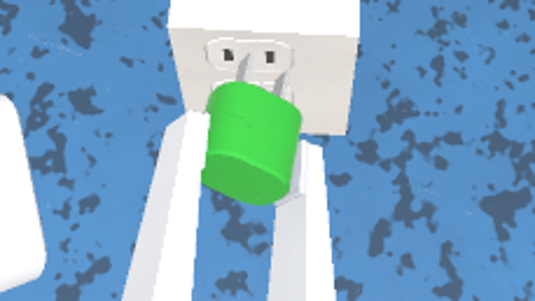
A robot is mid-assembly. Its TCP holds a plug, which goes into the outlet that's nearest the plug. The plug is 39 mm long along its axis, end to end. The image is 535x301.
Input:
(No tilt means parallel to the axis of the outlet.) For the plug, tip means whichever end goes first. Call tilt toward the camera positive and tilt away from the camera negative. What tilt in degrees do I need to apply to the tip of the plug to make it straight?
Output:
+11°

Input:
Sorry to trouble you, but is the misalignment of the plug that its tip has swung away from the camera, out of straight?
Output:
Yes

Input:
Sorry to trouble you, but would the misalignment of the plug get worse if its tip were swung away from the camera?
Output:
Yes

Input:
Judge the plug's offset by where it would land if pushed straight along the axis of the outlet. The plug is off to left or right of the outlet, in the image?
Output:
Right

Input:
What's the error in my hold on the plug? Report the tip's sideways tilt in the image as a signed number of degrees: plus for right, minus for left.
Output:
7°

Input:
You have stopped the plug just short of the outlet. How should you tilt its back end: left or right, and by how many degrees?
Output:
Right, 7°

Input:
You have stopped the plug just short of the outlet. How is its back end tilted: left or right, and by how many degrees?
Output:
Left, 7°

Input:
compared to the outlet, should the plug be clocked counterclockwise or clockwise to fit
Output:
counterclockwise
